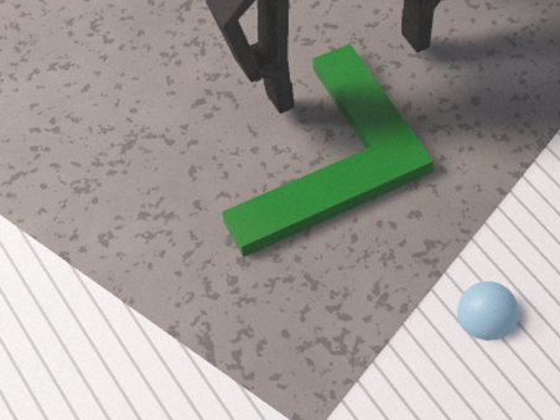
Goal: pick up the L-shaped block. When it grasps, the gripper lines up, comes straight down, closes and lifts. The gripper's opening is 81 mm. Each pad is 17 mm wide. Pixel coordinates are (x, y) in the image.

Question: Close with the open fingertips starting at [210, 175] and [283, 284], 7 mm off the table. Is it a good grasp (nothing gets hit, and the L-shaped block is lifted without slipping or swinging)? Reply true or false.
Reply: true
